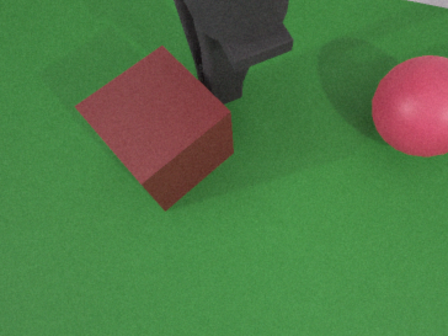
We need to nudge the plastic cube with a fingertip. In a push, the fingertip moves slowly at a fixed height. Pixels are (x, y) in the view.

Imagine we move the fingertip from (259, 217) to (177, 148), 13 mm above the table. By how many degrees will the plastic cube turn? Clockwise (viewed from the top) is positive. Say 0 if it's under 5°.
0
